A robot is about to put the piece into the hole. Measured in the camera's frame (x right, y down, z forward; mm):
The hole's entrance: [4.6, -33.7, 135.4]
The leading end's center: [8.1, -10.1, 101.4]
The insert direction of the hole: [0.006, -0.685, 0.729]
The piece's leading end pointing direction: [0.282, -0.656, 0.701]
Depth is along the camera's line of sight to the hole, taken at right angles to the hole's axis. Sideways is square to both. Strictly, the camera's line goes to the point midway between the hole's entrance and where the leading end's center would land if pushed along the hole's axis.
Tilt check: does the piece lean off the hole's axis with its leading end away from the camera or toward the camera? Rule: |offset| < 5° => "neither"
neither
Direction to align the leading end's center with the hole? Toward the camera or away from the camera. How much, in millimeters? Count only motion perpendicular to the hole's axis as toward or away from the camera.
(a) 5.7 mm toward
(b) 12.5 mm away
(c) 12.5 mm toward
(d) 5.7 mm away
d
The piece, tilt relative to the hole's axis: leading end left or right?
Right
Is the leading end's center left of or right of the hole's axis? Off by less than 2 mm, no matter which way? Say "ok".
Right
